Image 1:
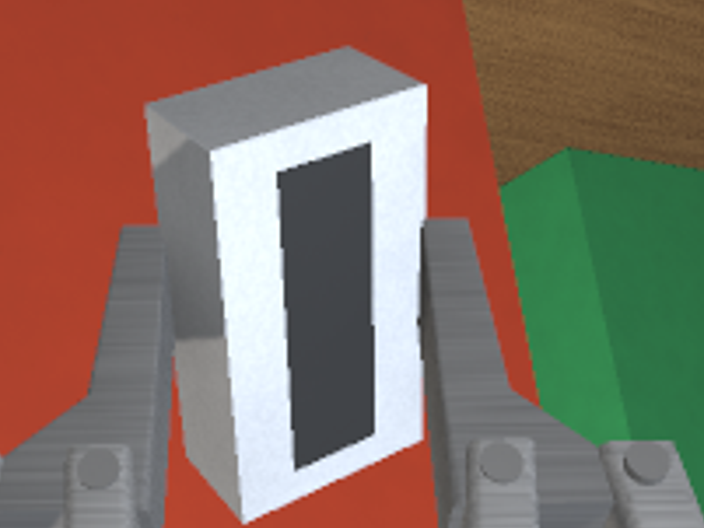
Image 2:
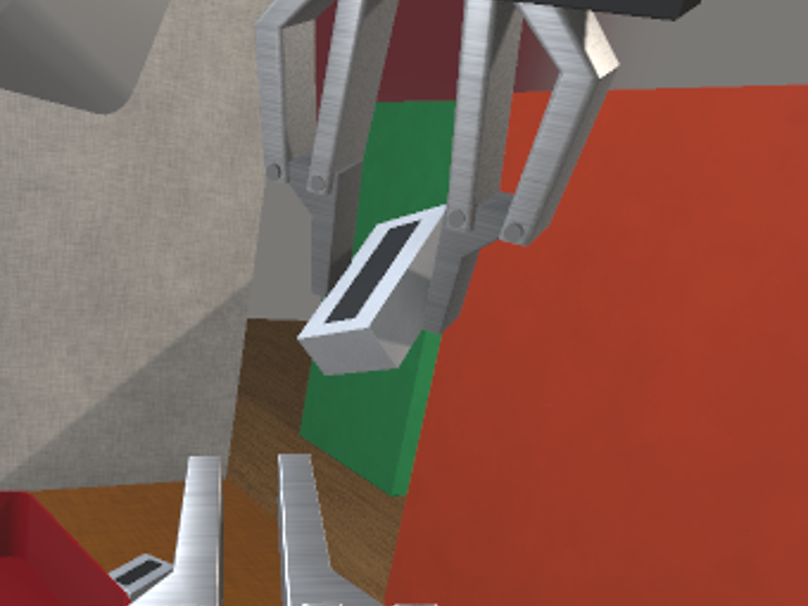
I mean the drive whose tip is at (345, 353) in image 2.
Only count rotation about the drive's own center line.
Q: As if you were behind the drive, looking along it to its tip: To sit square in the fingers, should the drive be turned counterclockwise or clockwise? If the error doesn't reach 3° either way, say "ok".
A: Counterclockwise

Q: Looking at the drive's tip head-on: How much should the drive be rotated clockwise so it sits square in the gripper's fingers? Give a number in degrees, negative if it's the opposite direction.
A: 32

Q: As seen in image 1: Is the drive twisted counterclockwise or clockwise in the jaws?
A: Counterclockwise

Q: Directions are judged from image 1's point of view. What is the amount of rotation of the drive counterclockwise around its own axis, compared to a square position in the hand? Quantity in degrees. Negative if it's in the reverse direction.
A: 32
